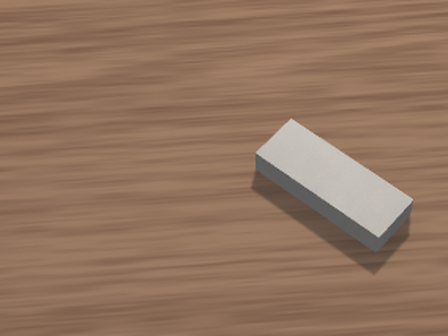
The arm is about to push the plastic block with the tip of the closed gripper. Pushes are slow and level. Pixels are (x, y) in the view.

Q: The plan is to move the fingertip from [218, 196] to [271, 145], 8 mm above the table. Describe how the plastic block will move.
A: It slides, and turns clockwise by about 25° (seen from above).
